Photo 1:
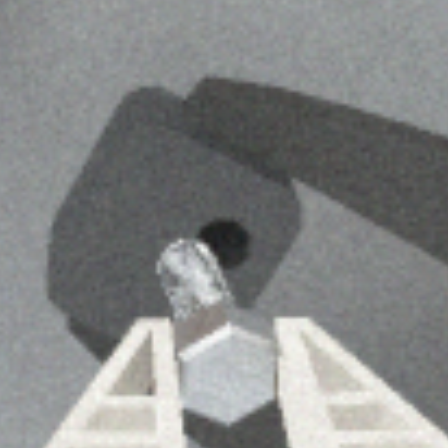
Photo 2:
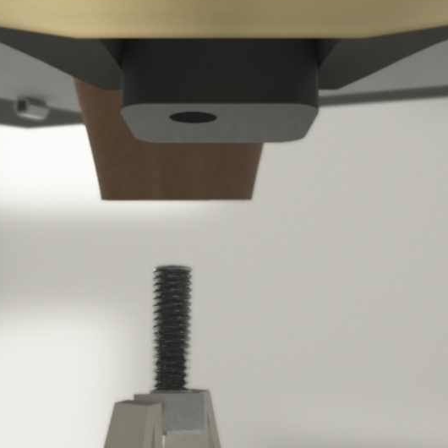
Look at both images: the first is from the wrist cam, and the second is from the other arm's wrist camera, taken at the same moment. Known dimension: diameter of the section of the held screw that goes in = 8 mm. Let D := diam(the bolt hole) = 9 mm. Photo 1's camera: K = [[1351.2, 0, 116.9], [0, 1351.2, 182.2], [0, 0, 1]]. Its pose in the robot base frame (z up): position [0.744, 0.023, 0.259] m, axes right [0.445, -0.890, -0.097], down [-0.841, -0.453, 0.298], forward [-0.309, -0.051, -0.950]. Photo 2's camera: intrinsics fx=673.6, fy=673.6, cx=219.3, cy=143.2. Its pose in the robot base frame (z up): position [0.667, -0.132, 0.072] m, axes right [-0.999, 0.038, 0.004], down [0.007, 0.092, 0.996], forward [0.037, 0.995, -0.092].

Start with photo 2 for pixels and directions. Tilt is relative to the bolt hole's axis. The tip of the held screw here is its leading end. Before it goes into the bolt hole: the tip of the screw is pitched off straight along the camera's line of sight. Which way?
Away from the lens
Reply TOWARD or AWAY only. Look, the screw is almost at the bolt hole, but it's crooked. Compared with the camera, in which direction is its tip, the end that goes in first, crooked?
AWAY
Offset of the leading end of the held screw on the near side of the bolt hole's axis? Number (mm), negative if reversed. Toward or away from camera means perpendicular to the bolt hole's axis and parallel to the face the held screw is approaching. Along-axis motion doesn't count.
-11
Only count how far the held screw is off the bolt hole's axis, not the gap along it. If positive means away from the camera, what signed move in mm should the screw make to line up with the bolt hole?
-11 mm
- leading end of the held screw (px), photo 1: [186, 263]
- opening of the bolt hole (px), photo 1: [223, 244]
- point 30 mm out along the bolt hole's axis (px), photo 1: [240, 329]
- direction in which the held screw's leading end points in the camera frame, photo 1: [-0.13, -0.41, 0.90]
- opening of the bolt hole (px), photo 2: [193, 117]
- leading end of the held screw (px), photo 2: [172, 268]
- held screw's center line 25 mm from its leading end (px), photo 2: [170, 407]
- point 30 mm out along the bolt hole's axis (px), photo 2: [191, 282]
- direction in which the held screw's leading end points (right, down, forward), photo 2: [0.00, -0.94, 0.35]
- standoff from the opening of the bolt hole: 27 mm
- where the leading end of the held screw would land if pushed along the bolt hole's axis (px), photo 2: [174, 130]
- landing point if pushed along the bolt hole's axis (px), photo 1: [176, 193]
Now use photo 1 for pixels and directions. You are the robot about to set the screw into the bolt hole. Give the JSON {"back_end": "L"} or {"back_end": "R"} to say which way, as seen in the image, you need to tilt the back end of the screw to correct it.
{"back_end": "L"}
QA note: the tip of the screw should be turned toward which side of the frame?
Right
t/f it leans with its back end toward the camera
false
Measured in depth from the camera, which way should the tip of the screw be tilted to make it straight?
Away from the camera
